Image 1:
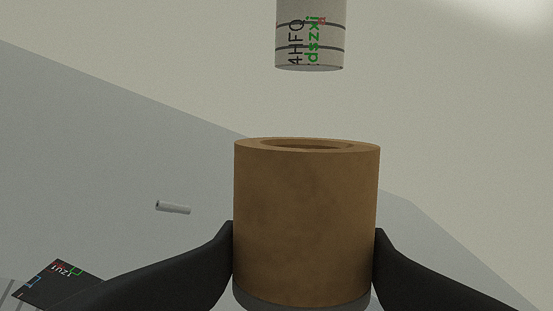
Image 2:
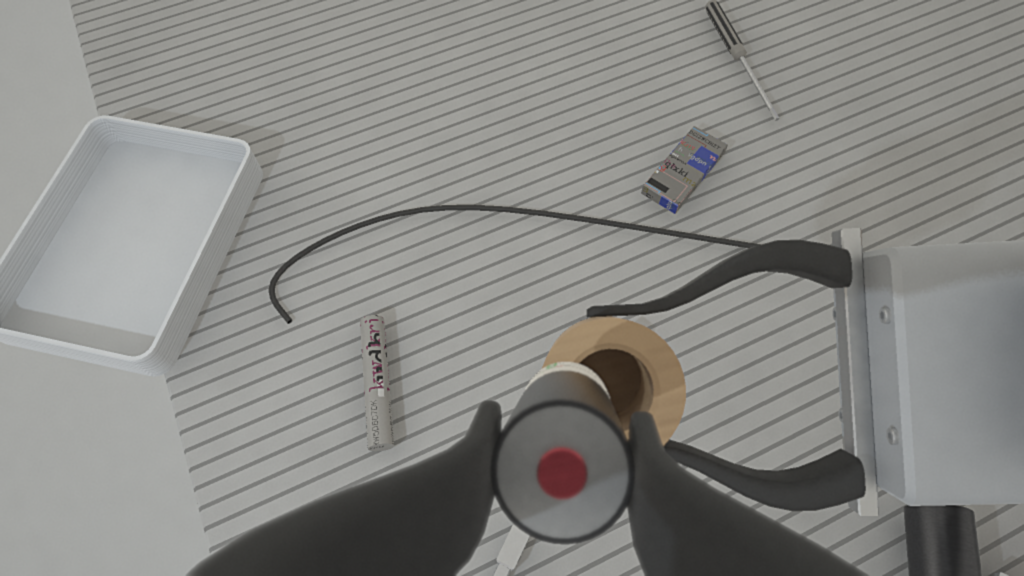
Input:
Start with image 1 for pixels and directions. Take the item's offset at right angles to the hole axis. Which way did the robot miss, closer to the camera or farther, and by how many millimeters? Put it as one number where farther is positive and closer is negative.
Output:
+12 mm

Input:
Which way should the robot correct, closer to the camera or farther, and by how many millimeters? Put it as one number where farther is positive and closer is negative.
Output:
-12 mm
